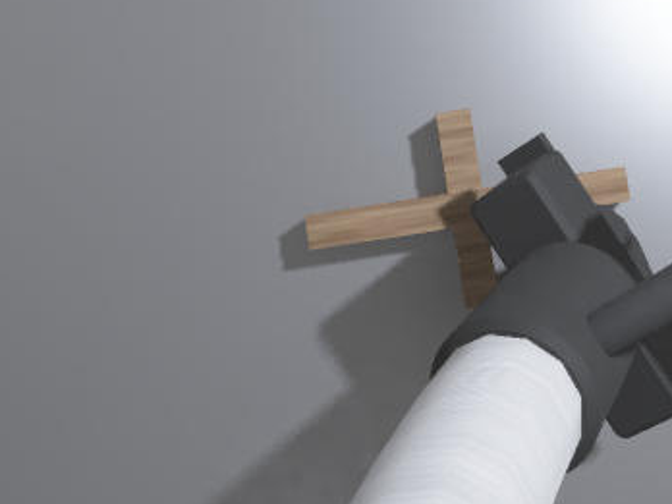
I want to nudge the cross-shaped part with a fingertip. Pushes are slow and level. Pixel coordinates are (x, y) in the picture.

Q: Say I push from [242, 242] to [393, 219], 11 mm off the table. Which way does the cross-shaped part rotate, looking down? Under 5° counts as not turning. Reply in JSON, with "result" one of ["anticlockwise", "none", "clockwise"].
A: {"result": "none"}
